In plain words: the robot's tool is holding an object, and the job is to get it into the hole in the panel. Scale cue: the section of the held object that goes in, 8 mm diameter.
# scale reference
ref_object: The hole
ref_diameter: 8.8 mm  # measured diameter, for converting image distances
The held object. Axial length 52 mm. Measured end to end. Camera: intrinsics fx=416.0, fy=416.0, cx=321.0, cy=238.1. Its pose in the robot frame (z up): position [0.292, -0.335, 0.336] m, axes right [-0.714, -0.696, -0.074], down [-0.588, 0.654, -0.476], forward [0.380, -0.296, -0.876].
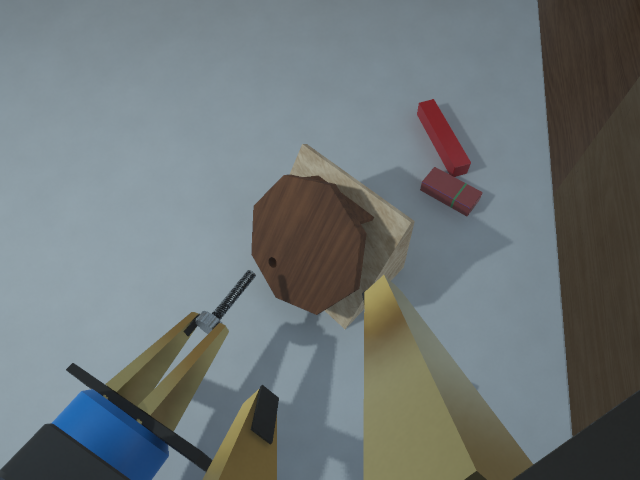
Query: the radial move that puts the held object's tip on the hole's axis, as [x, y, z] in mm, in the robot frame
[2.8, -0.2, 0.3]
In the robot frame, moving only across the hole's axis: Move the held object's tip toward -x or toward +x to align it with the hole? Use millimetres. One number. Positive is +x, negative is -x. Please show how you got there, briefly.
Move toward the bottom of the picture ≈ -2.5 mm, along [-0.80, 0.39, -0.46]
Move away from the viewer ≈ 1.4 mm, along [0.60, 0.52, -0.61]
x: -2.5 × -0.8 + 1.4 × 0.6 = 2.8 mm
Answer: 2.8
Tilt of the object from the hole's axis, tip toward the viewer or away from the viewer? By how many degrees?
Toward, 16°
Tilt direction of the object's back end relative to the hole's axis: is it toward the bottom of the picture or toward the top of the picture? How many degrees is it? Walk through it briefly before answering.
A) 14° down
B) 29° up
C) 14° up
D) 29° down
Tip at (251, 273)
50 mm back along its center line: (208, 326)
If it were straight, that would be at (197, 292)
The difference has a component of 36.1 px toward the bottom of the picture
At about 1.5 px/mm, that's 36.1 / 1.5 = 24.1 mm
Its back end leans asin(24.1 / 50) = 29° that way, so its tip points toward the top of the picture
Answer: D
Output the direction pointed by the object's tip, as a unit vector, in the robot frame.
[0.24, -0.95, -0.19]
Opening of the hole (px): (272, 262)
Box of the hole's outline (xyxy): [268, 257, 276, 267]
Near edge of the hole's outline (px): (276, 261)
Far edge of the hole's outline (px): (268, 263)
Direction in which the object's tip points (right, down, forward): [0.50, -0.68, 0.54]
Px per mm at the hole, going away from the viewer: 0.9
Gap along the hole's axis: 25.6 mm
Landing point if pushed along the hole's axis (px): (274, 265)
